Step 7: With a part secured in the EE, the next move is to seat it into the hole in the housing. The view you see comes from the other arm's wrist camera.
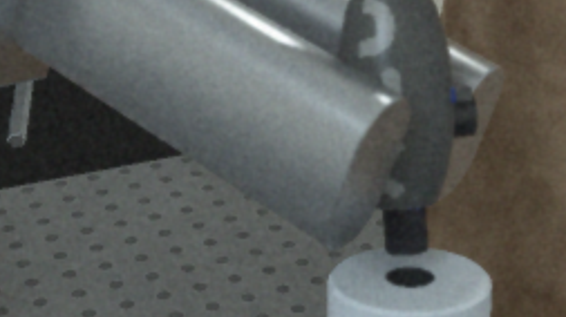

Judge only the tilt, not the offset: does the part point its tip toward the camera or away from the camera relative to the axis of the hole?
Toward
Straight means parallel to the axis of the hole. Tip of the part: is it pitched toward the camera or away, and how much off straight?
Toward, 8°
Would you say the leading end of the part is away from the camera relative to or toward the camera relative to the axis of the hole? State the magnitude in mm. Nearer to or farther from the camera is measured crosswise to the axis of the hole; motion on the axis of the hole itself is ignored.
2 mm away
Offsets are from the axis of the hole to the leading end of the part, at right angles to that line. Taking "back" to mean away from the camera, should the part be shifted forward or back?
forward
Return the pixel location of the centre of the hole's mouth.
[410, 277]
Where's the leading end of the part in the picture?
[407, 250]
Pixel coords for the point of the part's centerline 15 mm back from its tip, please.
[397, 110]
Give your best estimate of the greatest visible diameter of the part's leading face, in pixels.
44
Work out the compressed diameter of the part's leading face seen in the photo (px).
12
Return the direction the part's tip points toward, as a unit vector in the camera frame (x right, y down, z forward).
[0.07, 0.98, 0.18]
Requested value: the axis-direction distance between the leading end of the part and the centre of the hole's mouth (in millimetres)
2
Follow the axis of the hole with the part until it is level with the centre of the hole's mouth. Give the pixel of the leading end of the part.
[406, 270]
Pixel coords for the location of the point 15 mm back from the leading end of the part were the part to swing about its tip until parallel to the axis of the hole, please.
[410, 114]
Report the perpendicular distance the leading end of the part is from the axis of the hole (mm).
2
